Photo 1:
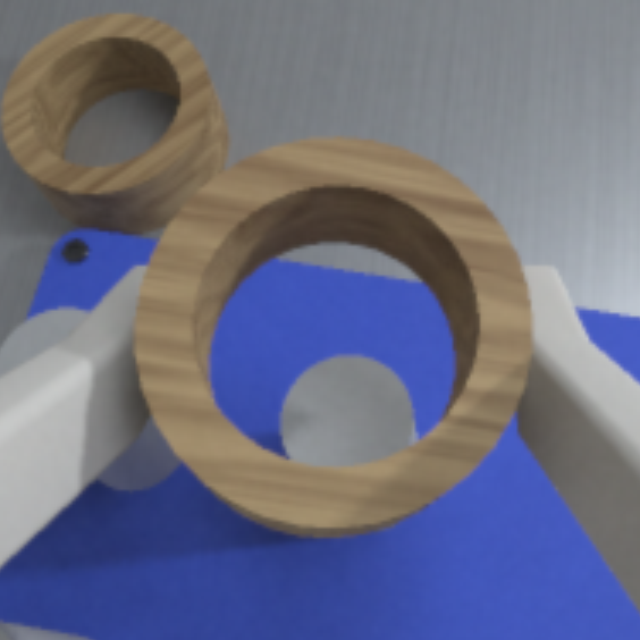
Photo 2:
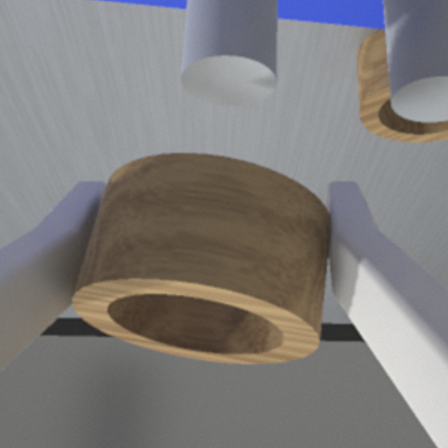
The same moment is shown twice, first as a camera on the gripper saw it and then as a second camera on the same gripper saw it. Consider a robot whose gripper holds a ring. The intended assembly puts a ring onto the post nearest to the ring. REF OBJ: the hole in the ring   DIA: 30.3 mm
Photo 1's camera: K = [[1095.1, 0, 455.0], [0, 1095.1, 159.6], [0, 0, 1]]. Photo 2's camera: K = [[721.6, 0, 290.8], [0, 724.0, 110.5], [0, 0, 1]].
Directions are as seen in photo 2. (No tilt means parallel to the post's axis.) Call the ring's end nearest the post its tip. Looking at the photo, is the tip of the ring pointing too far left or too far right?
It's pointing too far right.
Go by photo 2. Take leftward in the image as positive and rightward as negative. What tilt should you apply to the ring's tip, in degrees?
8°
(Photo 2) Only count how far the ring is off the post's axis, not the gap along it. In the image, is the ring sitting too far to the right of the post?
No
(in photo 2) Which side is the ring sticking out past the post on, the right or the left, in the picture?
left
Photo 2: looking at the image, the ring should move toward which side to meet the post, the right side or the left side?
the right side
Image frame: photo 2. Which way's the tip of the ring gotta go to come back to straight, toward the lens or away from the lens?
Toward
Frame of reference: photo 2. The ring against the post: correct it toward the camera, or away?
toward the camera
